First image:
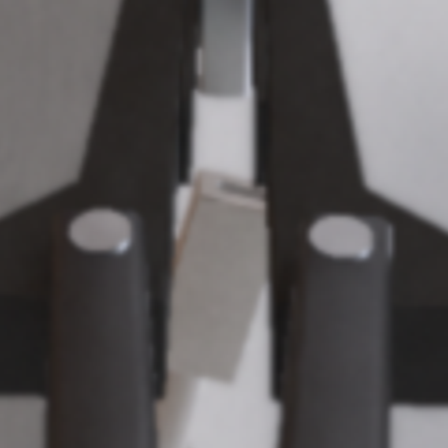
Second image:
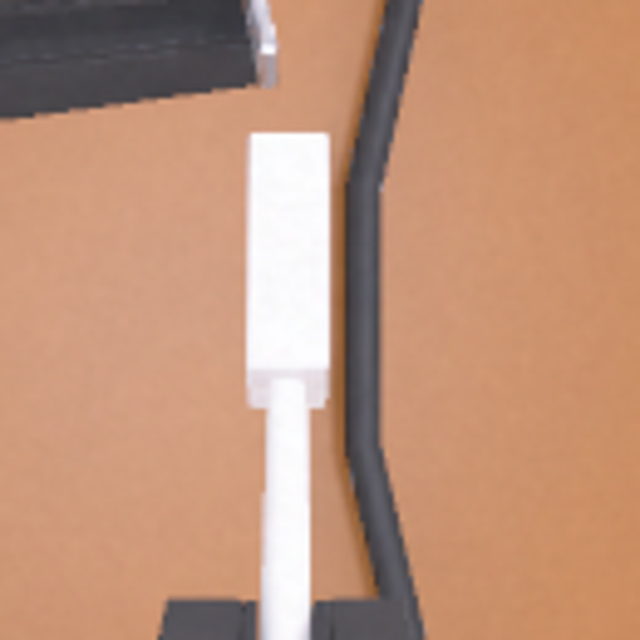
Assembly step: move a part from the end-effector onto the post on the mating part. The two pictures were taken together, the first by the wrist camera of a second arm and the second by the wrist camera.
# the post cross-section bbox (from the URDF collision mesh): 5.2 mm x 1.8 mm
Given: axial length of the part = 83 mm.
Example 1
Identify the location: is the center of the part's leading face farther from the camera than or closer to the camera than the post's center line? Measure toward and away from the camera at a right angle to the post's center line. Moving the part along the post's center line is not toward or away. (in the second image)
closer
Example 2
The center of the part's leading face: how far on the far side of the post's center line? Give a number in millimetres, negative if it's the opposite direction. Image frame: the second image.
-2.2
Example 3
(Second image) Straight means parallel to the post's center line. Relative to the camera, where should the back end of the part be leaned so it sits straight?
Toward the camera
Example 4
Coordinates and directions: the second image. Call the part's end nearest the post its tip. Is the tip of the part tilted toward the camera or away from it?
toward
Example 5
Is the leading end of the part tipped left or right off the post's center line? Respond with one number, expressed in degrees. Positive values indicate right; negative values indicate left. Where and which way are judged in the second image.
11
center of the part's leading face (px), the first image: [242, 191]
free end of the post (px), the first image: [223, 95]
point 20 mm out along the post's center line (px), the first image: [220, 252]
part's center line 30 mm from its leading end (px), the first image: [167, 435]
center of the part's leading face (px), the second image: [288, 156]
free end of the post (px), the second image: [269, 70]
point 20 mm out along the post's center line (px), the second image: [308, 250]
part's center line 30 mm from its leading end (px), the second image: [286, 505]
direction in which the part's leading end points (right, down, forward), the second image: [0.00, -0.92, 0.38]
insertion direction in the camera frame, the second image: [-0.17, -0.79, 0.59]
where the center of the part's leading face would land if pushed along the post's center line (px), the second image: [266, 53]
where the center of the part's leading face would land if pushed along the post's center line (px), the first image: [245, 97]
